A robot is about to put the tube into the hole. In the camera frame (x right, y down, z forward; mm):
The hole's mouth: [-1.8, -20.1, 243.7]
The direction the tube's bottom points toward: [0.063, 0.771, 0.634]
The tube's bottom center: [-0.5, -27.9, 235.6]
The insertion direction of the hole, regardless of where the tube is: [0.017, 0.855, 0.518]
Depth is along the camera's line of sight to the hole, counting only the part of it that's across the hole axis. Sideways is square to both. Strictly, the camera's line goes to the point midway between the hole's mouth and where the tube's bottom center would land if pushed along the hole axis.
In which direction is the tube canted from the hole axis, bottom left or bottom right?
Right
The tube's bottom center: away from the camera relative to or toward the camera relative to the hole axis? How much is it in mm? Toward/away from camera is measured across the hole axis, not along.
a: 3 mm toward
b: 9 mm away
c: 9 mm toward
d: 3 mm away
a
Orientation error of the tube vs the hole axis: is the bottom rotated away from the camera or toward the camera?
Away
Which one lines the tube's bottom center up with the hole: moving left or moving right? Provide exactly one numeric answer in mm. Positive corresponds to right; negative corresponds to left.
-1
